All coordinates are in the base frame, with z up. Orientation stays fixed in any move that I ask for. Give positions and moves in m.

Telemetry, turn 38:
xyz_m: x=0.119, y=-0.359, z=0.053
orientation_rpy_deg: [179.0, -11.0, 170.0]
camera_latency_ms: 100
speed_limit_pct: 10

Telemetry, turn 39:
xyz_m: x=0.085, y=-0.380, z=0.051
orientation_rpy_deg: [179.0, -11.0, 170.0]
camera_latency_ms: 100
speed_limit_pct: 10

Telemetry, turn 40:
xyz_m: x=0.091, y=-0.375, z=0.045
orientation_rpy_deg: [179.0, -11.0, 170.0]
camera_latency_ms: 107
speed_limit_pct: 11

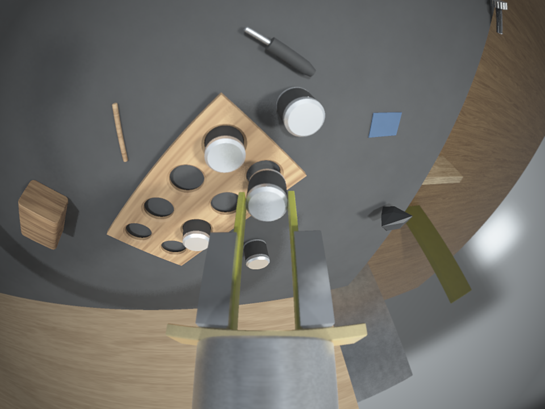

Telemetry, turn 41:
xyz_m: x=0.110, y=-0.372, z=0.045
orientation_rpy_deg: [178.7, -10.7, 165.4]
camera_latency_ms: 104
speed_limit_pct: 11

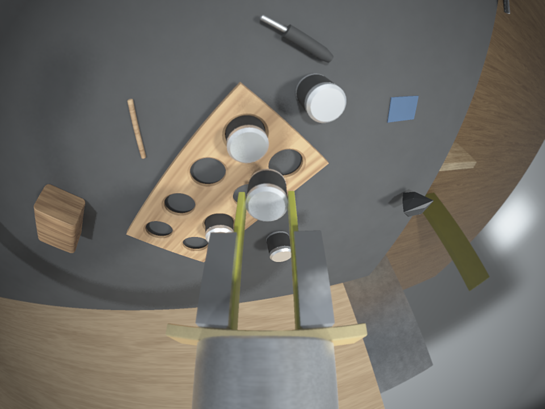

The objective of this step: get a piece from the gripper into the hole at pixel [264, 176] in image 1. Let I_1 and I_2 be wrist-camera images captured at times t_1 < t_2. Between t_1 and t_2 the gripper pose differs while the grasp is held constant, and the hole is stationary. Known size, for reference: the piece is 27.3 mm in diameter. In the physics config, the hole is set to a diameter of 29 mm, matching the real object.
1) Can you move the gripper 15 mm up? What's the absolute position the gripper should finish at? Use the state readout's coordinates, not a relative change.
x=0.110, y=-0.372, z=0.060
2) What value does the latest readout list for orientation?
[178.7, -10.7, 165.4]
